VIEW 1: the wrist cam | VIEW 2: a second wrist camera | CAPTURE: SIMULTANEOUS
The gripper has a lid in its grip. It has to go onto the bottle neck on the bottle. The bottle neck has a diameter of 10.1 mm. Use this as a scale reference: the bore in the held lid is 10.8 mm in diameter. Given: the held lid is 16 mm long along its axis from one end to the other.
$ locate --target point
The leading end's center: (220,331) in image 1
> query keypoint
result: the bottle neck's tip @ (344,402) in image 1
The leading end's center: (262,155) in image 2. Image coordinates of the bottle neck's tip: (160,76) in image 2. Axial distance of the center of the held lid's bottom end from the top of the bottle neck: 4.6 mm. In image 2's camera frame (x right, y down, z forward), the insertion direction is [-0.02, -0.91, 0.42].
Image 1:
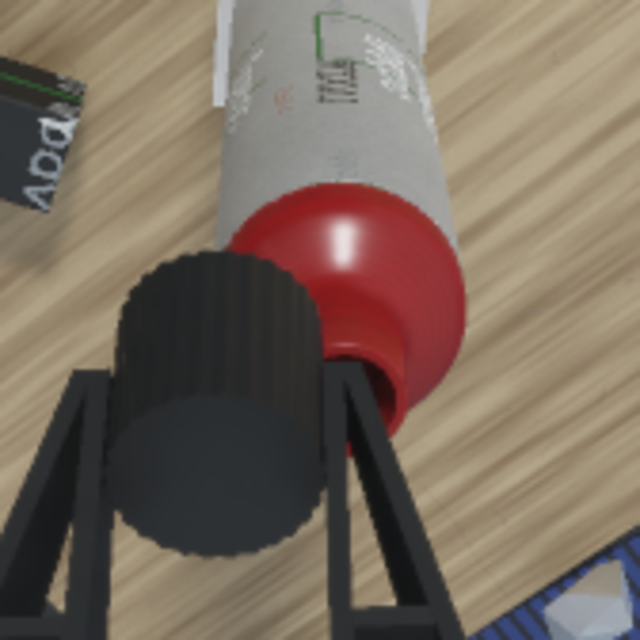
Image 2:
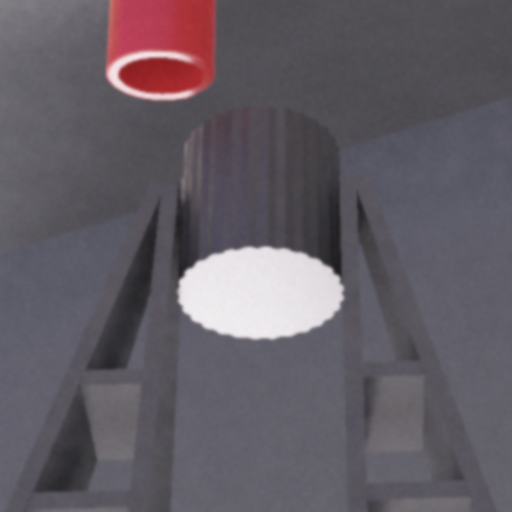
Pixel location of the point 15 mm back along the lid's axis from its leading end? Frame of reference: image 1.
(215,466)
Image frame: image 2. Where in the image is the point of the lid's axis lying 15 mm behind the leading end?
(260,283)
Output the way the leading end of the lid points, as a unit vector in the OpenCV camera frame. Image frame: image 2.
[-0.02, -0.78, 0.62]
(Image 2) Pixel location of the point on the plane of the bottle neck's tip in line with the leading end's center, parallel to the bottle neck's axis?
(262,113)
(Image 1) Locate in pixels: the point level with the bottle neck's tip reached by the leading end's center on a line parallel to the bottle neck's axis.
(221,305)
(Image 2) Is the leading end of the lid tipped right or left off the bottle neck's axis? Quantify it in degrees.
Right, 1°
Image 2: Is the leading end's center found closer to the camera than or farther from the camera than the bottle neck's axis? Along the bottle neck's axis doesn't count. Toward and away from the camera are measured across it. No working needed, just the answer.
Farther
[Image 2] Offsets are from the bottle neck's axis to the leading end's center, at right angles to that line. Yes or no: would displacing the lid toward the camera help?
Yes
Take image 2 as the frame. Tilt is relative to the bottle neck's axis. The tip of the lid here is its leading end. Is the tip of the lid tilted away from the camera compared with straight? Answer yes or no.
yes
